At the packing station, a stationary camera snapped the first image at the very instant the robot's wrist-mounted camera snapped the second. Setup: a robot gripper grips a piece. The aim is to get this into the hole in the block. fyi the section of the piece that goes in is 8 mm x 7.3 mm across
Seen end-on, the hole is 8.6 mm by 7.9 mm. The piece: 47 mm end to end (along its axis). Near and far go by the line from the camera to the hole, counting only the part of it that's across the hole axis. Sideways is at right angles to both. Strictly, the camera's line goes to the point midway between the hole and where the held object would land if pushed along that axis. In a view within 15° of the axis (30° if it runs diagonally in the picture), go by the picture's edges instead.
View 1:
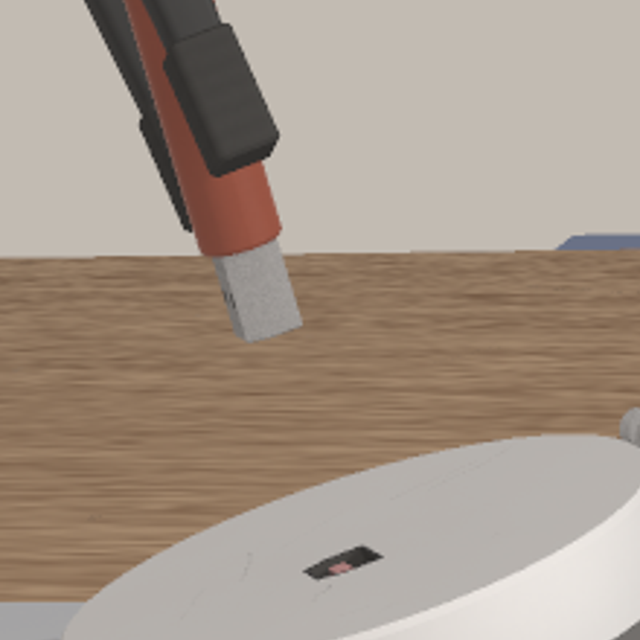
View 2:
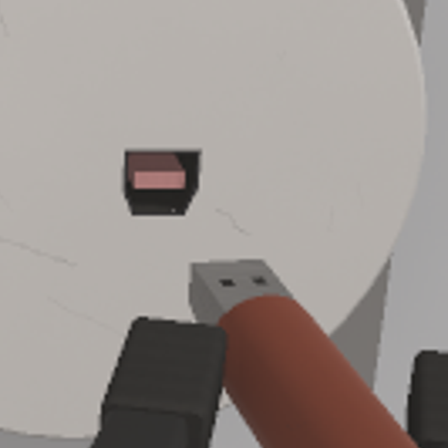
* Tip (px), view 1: (268, 330)
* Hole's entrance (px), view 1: (341, 563)
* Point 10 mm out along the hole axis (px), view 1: (318, 490)
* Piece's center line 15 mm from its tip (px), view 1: (235, 220)
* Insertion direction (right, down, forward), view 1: [0.29, 0.95, 0.13]
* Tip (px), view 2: (223, 290)
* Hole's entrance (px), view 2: (161, 182)
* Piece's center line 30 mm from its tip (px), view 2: (323, 428)
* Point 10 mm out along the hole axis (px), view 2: (178, 212)
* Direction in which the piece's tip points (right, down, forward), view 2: [-0.42, -0.37, 0.83]
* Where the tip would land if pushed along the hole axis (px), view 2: (161, 183)
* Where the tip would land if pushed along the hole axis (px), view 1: (341, 563)
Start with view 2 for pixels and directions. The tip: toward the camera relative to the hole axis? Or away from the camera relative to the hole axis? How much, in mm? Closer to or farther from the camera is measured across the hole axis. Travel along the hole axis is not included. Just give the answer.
0 mm
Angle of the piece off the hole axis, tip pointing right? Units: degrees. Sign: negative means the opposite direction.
-3
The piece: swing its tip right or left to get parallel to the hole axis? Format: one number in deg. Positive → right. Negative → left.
+3
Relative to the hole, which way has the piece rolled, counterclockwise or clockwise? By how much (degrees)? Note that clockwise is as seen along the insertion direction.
0 degrees
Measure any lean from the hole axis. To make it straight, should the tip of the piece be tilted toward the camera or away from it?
The tip should be tilted 2° away from the camera.
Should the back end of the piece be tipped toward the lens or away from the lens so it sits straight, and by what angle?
Toward the lens, 2°
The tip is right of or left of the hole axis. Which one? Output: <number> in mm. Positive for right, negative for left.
0
